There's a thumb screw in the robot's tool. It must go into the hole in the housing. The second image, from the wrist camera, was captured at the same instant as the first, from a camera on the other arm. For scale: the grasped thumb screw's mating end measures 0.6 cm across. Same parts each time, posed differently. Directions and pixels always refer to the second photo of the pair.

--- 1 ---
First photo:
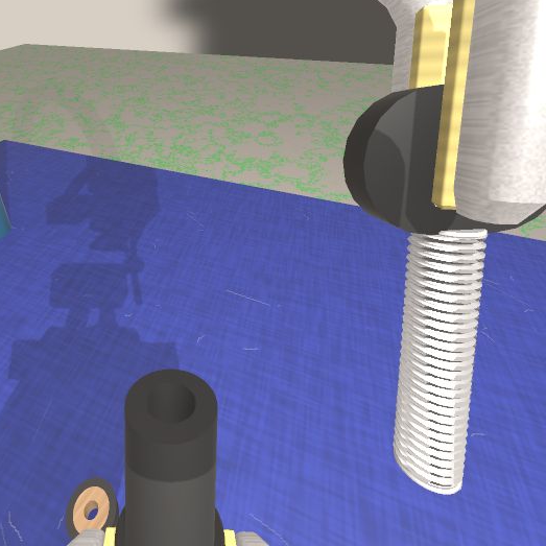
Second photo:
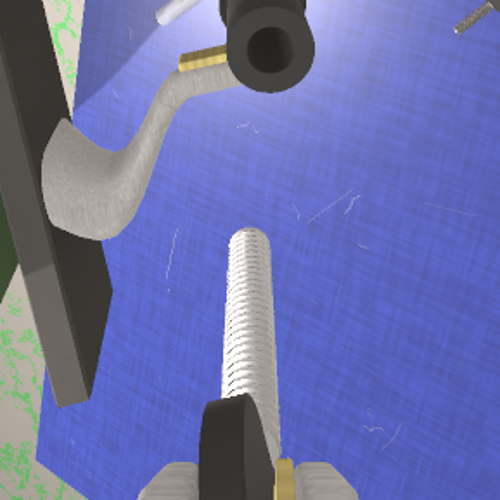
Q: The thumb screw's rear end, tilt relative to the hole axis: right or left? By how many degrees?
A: left, 2°
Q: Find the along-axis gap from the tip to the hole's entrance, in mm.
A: 0.3 mm

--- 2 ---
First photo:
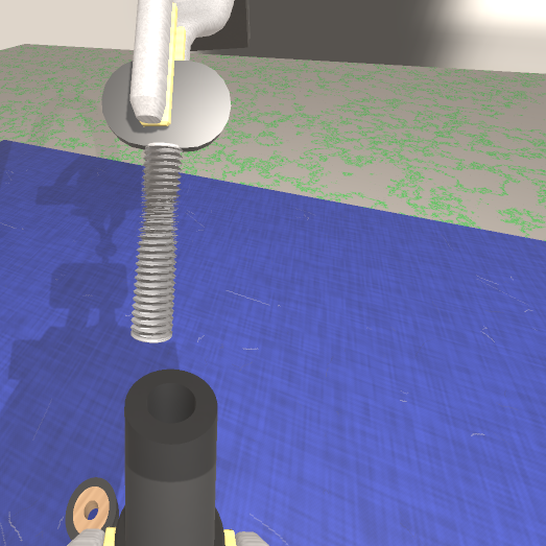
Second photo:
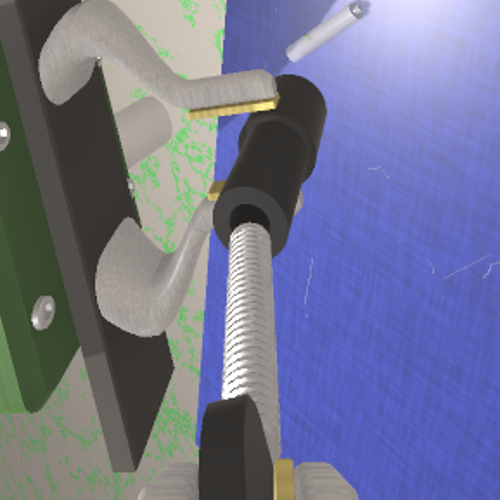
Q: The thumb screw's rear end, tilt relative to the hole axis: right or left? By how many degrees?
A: right, 14°
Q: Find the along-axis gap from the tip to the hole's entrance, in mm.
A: 7.6 mm

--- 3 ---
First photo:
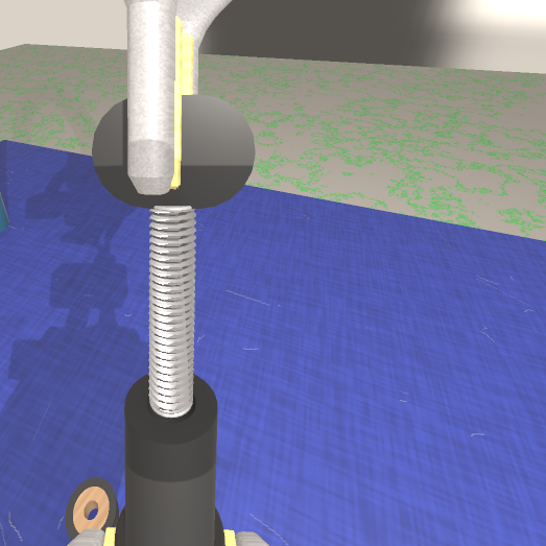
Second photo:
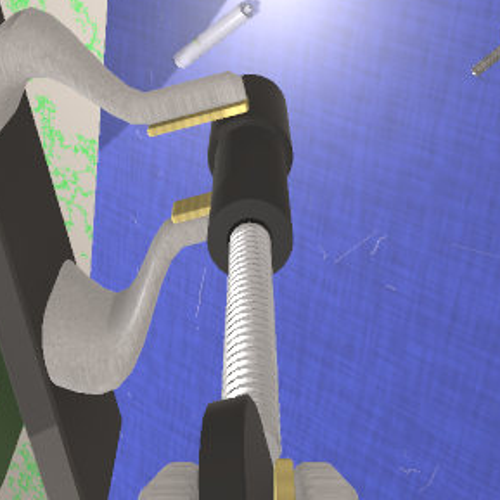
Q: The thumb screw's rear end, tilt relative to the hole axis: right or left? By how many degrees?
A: 0°
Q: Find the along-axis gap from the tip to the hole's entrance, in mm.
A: 0.2 mm

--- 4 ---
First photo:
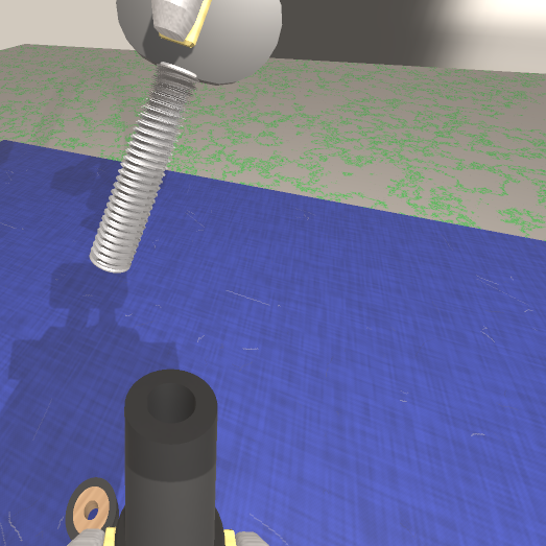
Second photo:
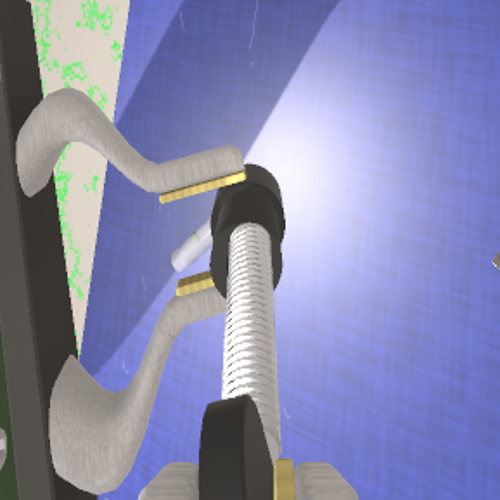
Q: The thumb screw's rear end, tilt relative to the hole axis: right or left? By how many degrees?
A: right, 1°
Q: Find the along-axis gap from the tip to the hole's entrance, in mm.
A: 18.1 mm

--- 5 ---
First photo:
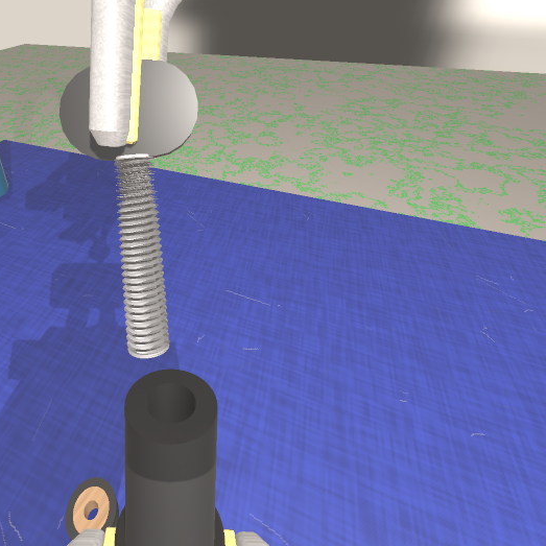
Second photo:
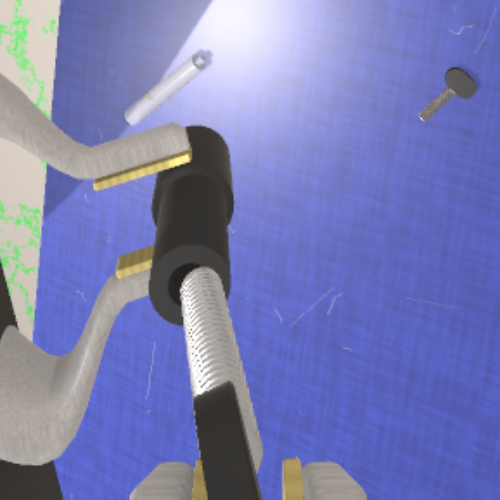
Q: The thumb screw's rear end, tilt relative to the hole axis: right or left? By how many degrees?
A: right, 7°
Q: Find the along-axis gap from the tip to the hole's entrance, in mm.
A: 5.8 mm

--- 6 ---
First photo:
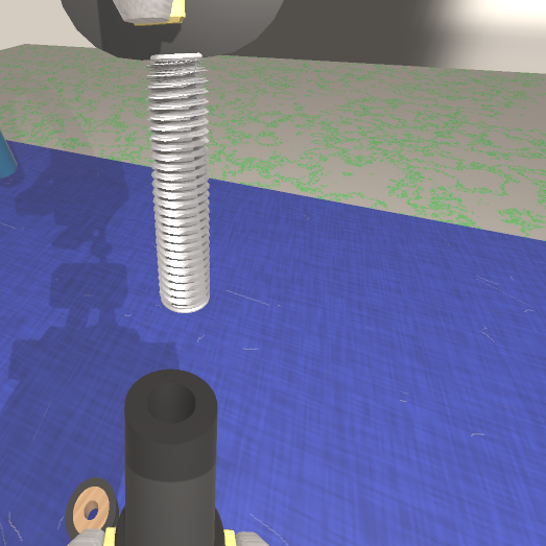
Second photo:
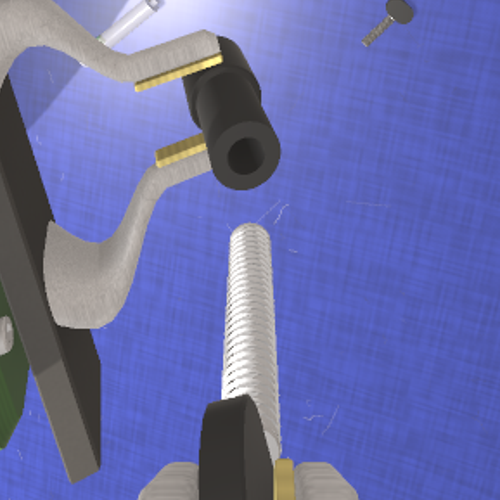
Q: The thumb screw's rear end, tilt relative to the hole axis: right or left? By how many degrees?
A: left, 12°
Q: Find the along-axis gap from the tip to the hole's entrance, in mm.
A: 16.6 mm
